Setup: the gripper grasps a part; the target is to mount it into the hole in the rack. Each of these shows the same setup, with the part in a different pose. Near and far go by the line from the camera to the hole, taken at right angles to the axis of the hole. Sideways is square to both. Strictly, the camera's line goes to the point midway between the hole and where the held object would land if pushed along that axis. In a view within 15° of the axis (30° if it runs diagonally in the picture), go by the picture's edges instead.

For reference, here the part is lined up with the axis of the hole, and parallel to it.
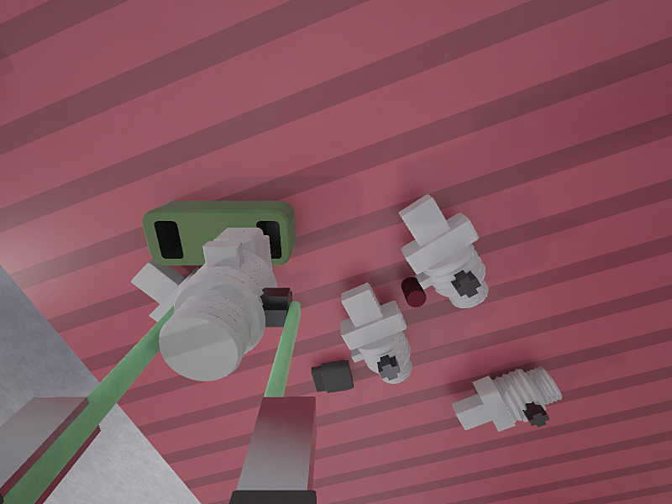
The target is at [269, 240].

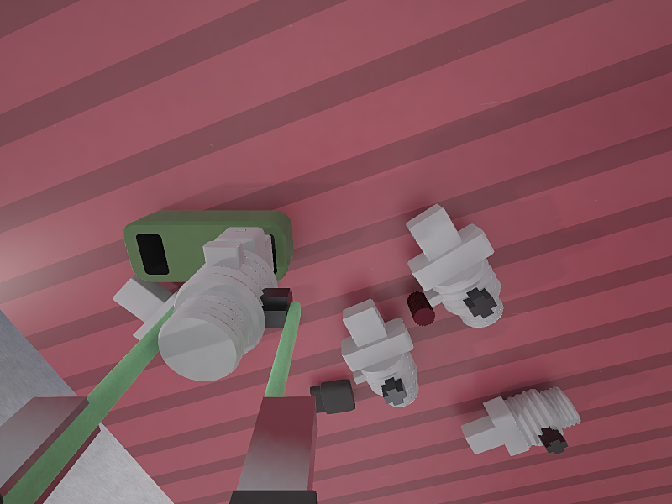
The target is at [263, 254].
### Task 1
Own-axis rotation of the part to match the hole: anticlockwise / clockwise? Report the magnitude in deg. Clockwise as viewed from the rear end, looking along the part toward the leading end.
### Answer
0.0°
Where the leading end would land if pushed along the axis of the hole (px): [263, 251]

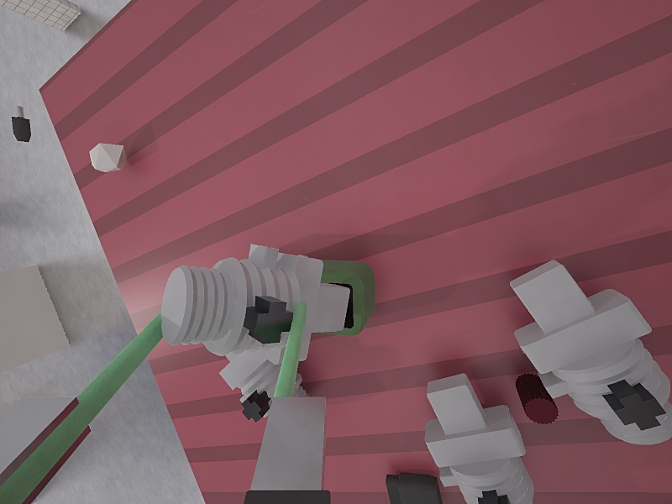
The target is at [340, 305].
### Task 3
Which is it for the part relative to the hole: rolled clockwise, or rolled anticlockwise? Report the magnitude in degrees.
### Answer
Clockwise, 4.0°
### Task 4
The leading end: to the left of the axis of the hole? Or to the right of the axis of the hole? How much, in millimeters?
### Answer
Right, 1.8 mm
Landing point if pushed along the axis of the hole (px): [343, 303]

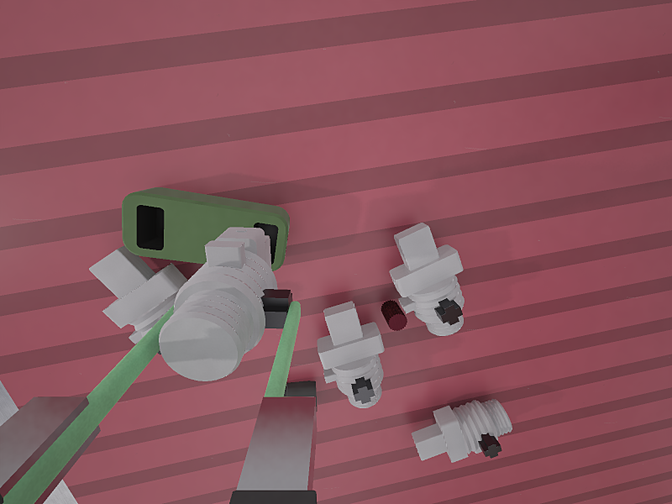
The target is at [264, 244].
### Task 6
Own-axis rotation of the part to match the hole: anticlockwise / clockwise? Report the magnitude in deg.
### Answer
Clockwise, 8.9°
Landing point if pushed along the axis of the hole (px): [263, 247]

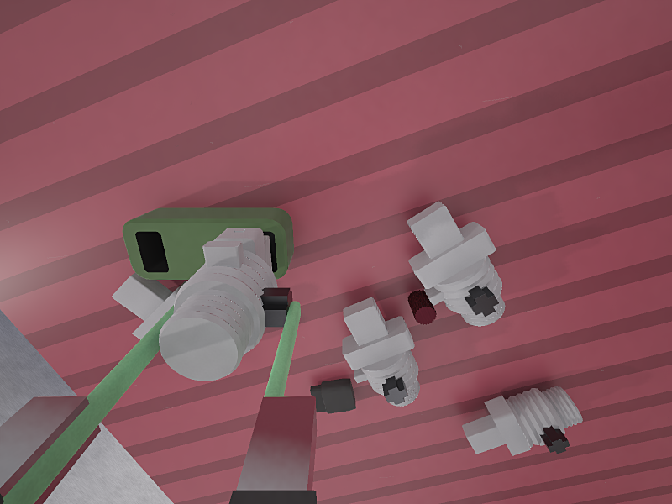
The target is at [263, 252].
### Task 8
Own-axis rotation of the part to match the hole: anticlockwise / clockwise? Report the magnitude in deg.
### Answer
0.0°
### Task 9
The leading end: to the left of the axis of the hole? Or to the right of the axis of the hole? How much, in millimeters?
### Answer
Left, 1.2 mm
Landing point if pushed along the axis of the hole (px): [261, 252]

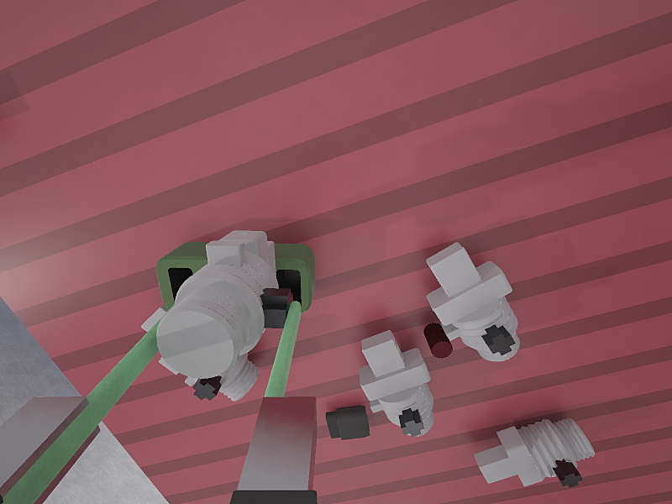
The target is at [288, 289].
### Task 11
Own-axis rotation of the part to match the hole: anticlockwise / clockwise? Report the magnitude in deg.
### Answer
Clockwise, 0.8°
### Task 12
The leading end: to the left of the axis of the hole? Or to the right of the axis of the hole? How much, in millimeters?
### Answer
Left, 22.1 mm
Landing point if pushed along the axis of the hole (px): [266, 258]

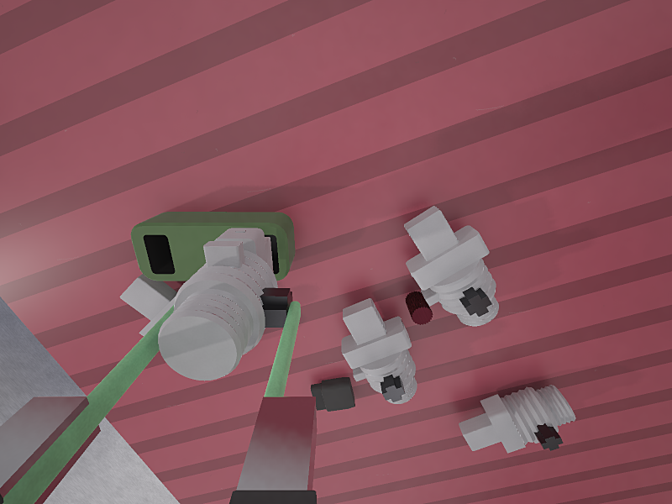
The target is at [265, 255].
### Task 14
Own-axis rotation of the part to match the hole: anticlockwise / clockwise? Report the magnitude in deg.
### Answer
0.0°
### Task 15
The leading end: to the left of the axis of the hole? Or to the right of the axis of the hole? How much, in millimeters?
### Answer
Left, 0.1 mm
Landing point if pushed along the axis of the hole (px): [265, 250]
